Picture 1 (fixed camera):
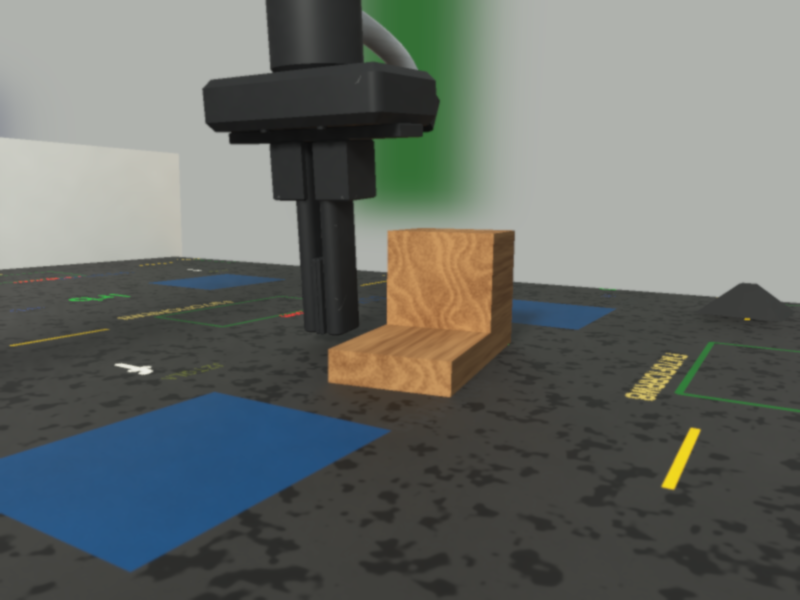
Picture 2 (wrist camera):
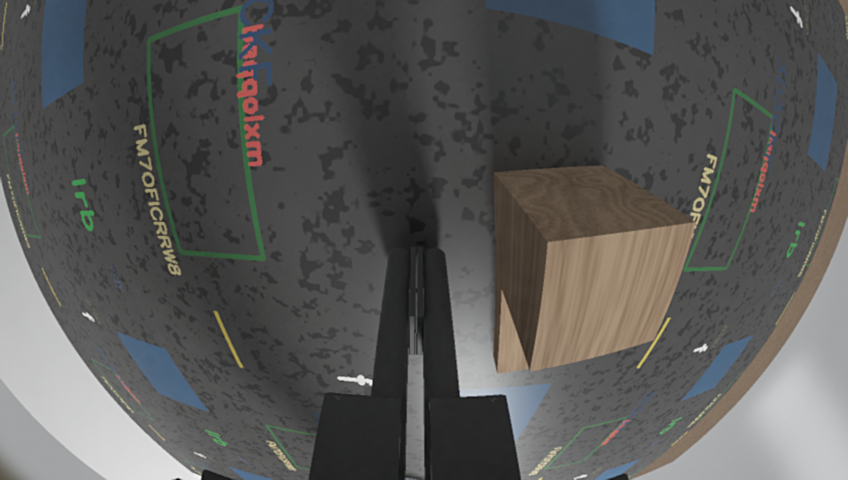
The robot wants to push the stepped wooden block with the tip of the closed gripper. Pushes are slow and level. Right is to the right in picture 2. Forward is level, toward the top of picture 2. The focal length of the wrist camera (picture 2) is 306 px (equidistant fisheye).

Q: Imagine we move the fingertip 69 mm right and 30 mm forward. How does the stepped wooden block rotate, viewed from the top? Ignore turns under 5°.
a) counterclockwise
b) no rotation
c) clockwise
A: c
